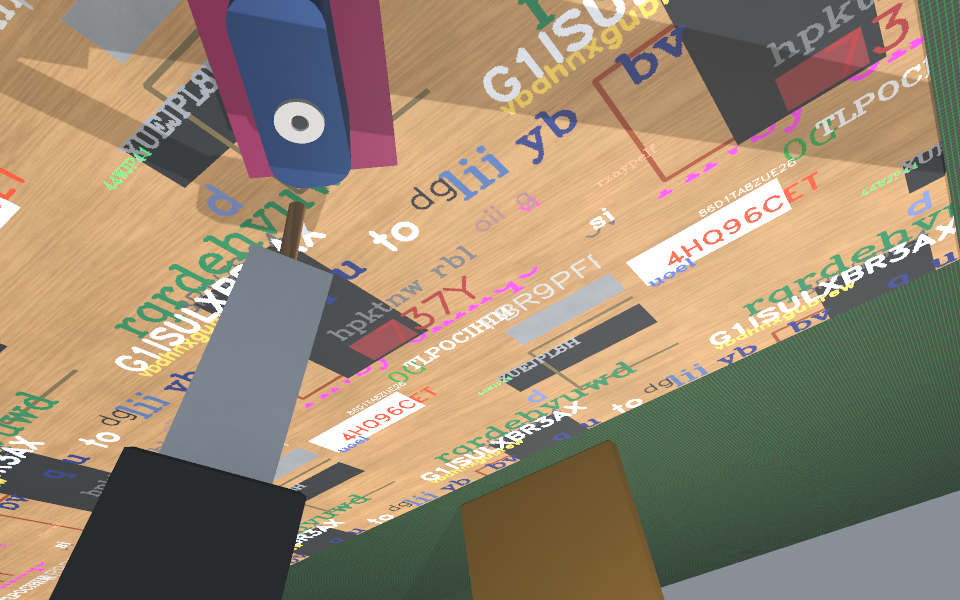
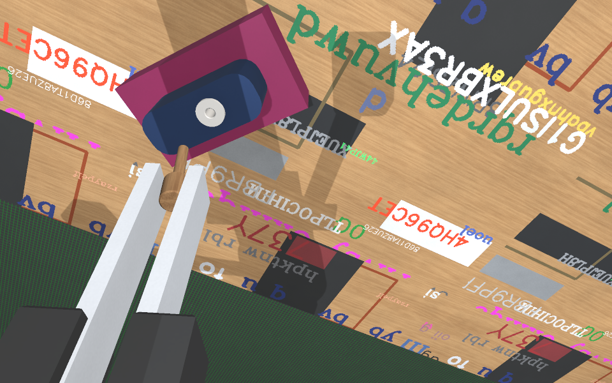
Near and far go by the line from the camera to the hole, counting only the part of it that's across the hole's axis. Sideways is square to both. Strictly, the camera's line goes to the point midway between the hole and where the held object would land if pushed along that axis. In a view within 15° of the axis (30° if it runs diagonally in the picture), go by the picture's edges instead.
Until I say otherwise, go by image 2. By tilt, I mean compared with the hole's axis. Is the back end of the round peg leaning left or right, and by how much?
Right, 10°
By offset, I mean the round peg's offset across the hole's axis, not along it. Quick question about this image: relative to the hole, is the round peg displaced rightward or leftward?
It's displaced leftward.
